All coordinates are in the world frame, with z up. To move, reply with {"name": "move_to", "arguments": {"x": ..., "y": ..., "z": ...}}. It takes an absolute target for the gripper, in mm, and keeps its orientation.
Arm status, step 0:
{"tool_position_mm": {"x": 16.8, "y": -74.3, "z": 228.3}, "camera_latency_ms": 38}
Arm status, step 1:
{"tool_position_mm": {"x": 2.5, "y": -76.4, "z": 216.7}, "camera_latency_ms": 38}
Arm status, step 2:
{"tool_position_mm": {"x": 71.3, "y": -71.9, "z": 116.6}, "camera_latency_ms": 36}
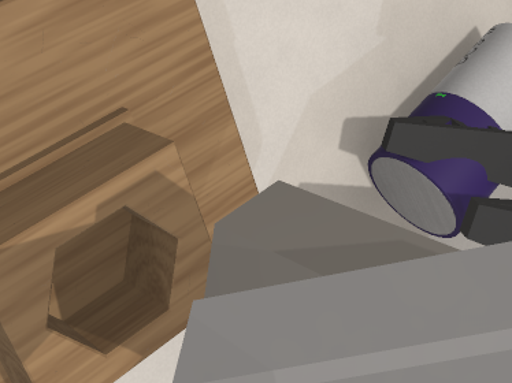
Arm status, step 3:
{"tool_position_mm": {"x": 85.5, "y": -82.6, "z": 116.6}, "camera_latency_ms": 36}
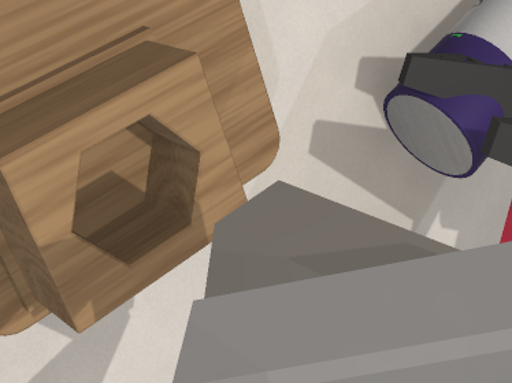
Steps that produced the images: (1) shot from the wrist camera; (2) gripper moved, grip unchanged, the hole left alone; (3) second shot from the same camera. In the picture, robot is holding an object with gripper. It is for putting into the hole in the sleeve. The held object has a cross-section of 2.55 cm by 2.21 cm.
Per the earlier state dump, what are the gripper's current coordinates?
{"x": 85.5, "y": -82.6, "z": 116.6}
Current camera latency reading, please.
36 ms
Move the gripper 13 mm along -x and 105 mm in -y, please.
{"name": "move_to", "arguments": {"x": 72.5, "y": -187.6, "z": 116.6}}
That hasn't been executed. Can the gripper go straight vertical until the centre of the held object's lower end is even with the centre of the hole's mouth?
{"name": "move_to", "arguments": {"x": 85.5, "y": -82.6, "z": 77.4}}
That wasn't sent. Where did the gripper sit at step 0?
{"x": 16.8, "y": -74.3, "z": 228.3}
